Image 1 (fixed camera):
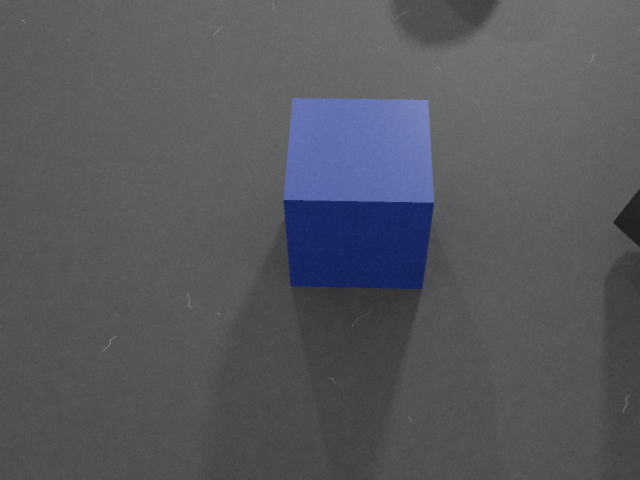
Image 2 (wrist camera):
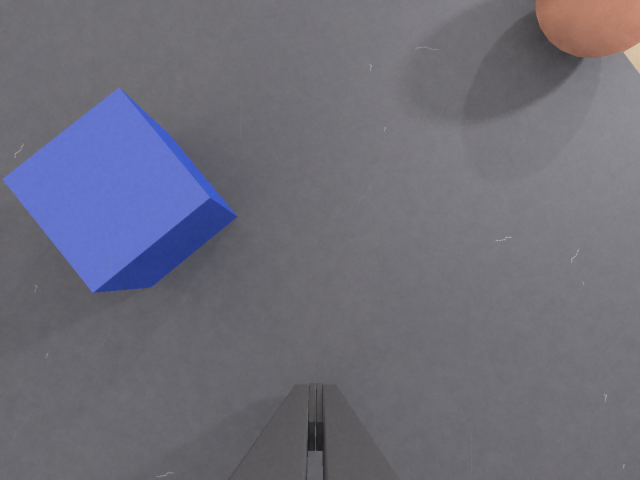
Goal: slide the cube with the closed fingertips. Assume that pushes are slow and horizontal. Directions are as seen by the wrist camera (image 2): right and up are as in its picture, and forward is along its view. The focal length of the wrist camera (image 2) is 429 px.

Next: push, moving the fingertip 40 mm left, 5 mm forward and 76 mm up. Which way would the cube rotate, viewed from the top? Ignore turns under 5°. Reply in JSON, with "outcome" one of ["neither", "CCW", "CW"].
{"outcome": "CCW"}
